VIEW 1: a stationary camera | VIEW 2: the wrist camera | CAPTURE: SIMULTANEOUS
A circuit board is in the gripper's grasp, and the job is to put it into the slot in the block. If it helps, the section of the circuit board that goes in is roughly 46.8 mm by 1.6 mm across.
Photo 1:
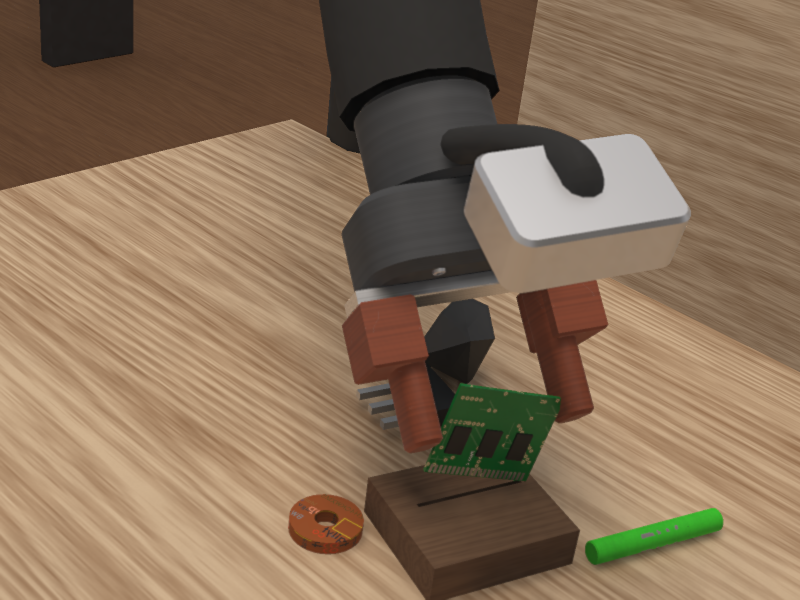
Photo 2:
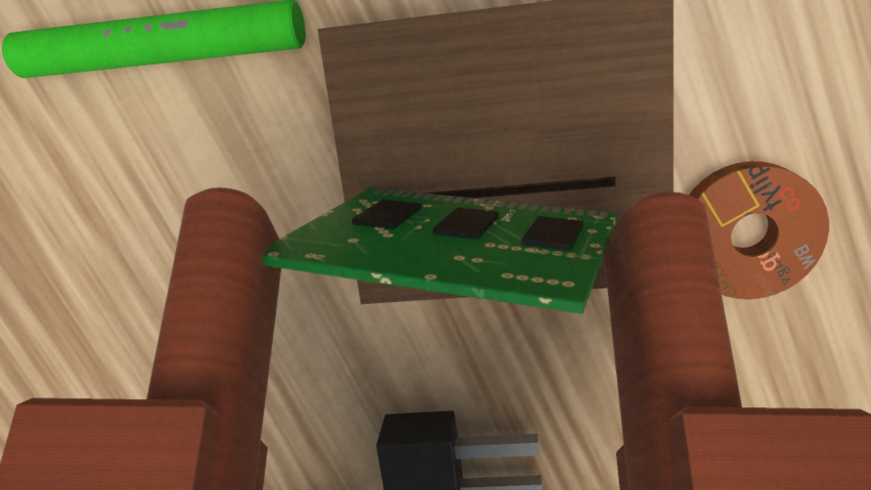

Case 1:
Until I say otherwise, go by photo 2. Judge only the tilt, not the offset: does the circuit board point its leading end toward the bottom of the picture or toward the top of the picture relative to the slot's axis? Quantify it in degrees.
1° up
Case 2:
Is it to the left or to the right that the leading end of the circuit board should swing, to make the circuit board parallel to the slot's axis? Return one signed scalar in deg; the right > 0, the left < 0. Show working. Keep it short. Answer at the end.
Leading end at (485, 203)
30 mm back along its center line: (428, 257)
If it were straight, that would be at (481, 259)
The difference has a component of 53.4 px to the left
At about 6.97 px/mm, that's 53.4 / 6.97 = 7.7 mm
Its back end leans asin(7.7 / 30) = 15° that way, so its leading end points to the right
Answer: -15
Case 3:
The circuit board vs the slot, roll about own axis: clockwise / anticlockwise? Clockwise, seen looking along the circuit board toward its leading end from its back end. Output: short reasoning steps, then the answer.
Across its leading end, its midline runs from (372, 191) to (614, 216)
Matched to the slot, that would run from (373, 205) to (614, 201)
So it's rolled about 7° clockwise
Answer: Clockwise
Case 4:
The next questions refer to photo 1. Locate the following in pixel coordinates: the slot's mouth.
(470, 493)
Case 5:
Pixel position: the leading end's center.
(475, 475)
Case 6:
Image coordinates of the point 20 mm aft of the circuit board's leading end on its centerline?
(494, 433)
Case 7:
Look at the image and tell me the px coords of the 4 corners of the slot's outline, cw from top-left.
(416, 504), (519, 479), (521, 482), (418, 507)
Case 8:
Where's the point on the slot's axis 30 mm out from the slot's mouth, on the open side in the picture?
(481, 431)
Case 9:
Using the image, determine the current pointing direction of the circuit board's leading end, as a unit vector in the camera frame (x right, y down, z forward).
[-0.34, 0.86, 0.38]
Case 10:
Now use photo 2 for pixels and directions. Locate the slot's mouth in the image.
(492, 191)
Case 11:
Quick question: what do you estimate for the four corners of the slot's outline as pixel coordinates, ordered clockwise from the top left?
(374, 197), (614, 176), (615, 186), (375, 206)
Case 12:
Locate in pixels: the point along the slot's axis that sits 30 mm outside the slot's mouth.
(490, 240)
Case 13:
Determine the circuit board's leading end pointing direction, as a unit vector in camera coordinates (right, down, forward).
[0.35, -0.31, 0.88]
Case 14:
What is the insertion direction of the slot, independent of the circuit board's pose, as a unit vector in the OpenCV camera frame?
[0.10, -0.32, 0.94]
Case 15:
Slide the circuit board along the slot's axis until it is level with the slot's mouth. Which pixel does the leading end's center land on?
(486, 192)
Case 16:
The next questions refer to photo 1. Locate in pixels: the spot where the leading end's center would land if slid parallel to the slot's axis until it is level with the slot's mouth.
(472, 492)
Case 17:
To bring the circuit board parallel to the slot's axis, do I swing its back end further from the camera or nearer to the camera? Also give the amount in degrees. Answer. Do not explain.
8° nearer
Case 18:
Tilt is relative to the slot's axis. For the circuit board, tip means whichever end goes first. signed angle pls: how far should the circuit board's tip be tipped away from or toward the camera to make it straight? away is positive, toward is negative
+8°
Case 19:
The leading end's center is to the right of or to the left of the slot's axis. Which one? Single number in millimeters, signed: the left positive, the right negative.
-0.9
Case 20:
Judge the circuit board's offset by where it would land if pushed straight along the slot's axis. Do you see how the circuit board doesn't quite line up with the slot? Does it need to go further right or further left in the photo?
It needs to go further left.
